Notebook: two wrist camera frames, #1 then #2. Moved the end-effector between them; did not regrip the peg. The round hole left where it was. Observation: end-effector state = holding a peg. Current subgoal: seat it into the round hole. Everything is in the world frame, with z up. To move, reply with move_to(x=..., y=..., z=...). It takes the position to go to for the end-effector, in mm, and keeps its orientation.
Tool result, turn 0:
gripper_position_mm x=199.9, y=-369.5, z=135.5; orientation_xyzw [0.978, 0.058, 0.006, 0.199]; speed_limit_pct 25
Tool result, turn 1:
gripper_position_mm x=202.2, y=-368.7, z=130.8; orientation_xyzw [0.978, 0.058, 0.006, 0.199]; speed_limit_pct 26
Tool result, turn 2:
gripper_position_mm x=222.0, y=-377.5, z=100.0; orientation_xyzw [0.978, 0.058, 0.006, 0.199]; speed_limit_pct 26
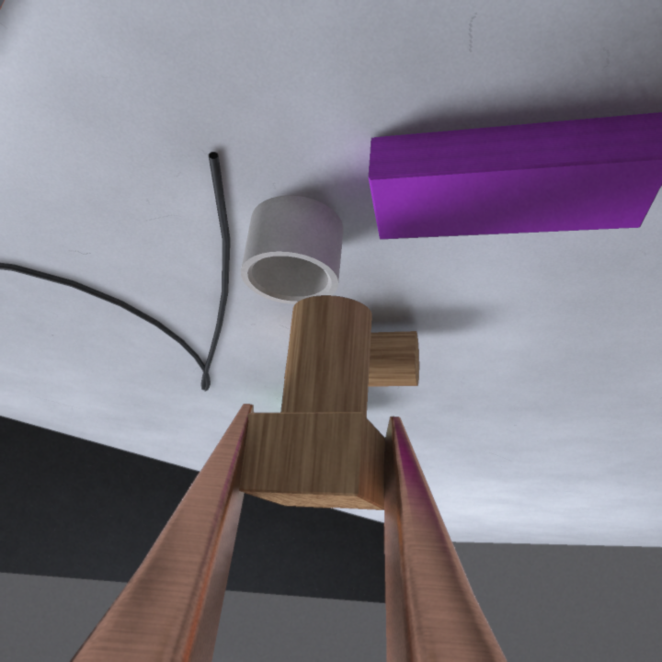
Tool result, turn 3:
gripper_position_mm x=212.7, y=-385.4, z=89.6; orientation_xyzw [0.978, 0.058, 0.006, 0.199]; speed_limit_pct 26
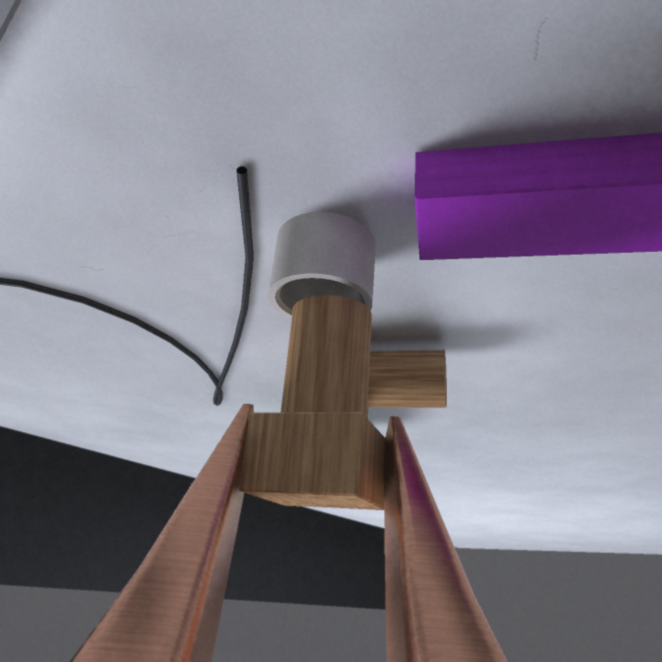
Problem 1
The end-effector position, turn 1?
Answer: x=202.2, y=-368.7, z=130.8

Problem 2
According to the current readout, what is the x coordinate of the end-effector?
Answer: 212.7

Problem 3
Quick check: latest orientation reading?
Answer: [0.978, 0.058, 0.006, 0.199]

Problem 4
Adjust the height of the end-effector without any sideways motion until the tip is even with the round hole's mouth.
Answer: move_to(x=212.7, y=-385.4, z=87.7)
